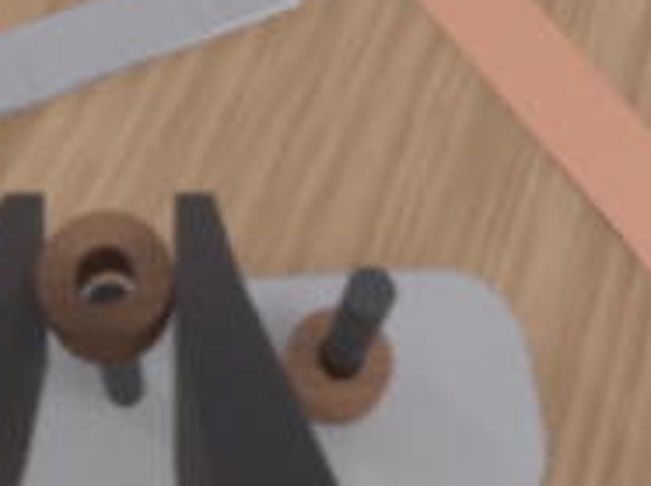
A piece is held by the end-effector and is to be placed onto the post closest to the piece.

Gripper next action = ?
It's lined up and straight, so slide it straight on.
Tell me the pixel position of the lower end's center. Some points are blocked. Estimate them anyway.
(109, 302)
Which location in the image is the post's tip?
(109, 305)
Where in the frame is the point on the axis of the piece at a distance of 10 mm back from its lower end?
(104, 275)
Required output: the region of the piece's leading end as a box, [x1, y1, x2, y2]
[46, 240, 173, 366]
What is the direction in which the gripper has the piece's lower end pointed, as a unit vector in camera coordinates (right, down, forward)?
[0.00, 0.50, 0.86]
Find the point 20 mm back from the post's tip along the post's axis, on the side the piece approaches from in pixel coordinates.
(98, 250)
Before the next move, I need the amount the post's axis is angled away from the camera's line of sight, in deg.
17 degrees
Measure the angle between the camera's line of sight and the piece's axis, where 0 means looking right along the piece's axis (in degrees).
17 degrees
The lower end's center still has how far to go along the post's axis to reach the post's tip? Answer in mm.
1 mm
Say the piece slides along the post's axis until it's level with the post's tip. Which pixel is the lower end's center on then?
(110, 304)
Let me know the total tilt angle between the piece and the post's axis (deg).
0 degrees
